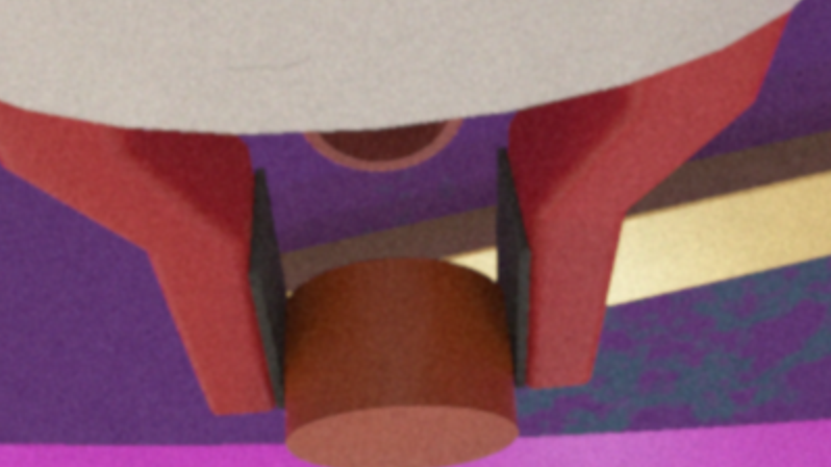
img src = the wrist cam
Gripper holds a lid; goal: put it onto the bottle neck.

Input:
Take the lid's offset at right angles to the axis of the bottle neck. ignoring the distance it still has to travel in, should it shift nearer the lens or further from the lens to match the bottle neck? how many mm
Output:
nearer the lens, 9 mm
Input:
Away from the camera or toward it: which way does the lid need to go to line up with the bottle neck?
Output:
toward
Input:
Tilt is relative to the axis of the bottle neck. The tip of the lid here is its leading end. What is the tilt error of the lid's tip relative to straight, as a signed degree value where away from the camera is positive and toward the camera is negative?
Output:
-17°
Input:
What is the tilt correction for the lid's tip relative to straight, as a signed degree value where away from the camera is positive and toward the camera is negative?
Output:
+17°
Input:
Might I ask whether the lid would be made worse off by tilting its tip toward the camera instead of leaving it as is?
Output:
Yes
